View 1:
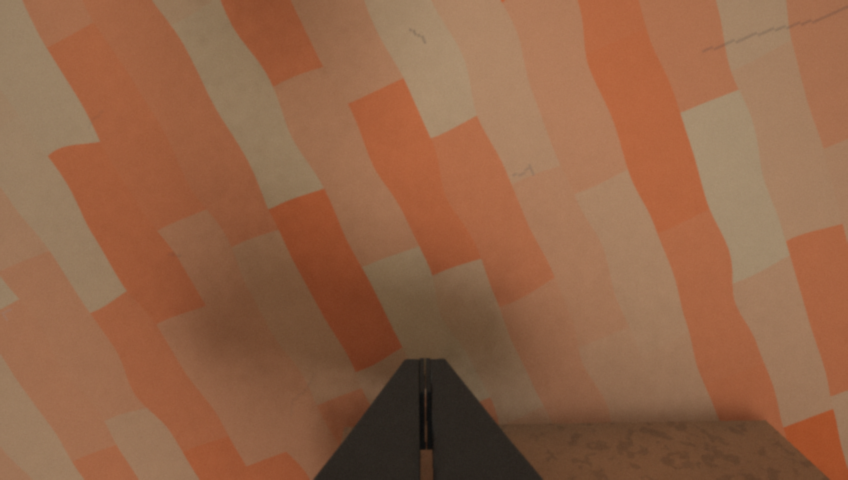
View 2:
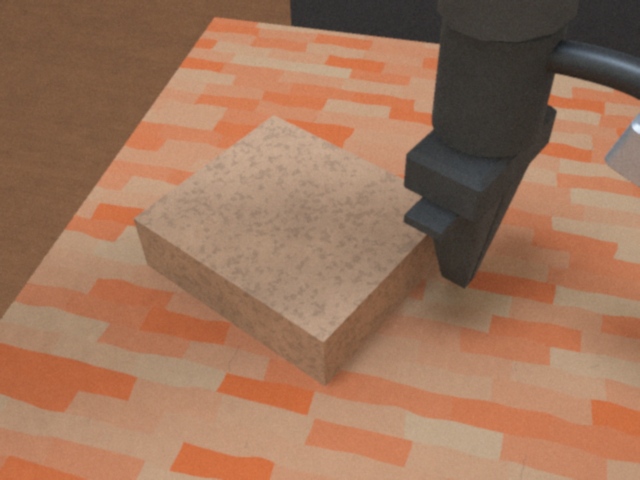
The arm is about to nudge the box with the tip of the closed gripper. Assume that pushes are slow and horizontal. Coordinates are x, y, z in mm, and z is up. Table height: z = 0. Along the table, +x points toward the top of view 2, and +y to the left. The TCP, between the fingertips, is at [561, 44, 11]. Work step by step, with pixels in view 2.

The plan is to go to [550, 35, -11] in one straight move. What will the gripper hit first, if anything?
Path of the gripper's tip: [457, 278] to [469, 315]
Height above the table: 11 mm to -11 mm
After 13 mm, a finger hits the table at [451, 292].
Answer: The table
